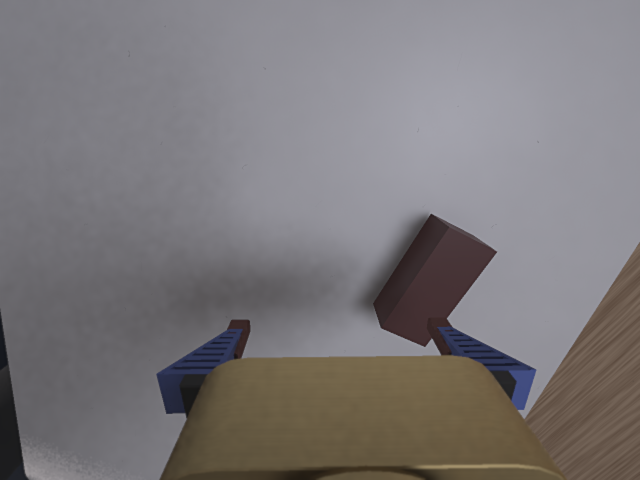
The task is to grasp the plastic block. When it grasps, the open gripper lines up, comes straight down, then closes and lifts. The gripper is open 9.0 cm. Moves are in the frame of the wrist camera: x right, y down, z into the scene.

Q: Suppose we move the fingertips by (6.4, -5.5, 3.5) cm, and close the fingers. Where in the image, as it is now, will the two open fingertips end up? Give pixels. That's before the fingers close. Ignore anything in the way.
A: (365, 222) and (509, 220)

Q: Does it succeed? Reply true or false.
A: false

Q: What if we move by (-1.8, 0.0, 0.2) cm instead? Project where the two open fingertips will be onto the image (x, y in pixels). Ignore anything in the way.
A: (215, 323) and (389, 322)

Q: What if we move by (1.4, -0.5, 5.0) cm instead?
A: (288, 296) and (421, 295)

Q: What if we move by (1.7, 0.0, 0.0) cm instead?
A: (284, 324) and (460, 322)
